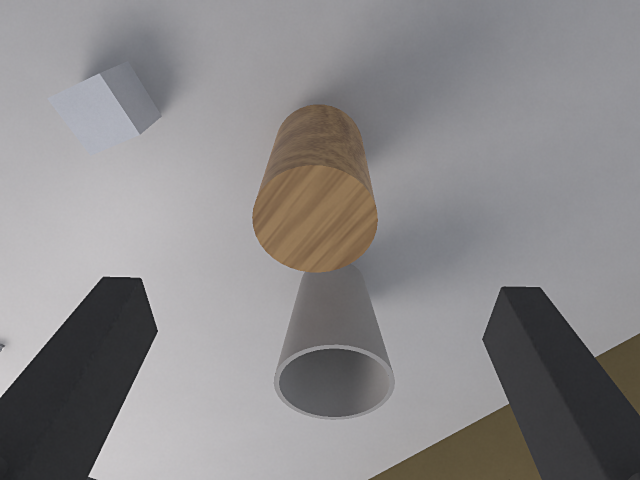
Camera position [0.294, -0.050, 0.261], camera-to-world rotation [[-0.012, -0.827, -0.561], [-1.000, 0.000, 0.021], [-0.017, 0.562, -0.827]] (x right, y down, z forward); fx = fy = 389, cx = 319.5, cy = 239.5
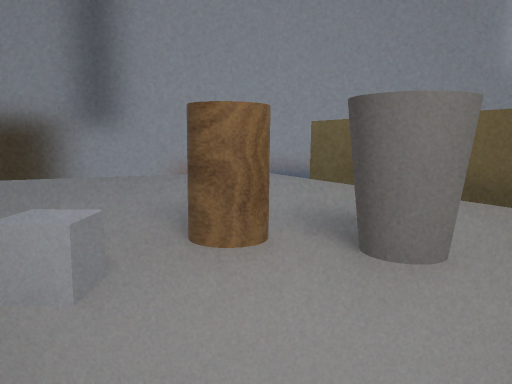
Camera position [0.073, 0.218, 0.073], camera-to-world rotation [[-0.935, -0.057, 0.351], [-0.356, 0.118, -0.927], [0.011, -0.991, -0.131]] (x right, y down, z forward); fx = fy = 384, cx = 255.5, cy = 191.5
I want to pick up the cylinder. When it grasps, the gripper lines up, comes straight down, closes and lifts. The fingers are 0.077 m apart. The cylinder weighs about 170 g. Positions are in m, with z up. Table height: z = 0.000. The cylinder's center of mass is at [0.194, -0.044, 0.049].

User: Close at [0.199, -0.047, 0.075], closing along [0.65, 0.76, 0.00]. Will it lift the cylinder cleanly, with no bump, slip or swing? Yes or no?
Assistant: Yes
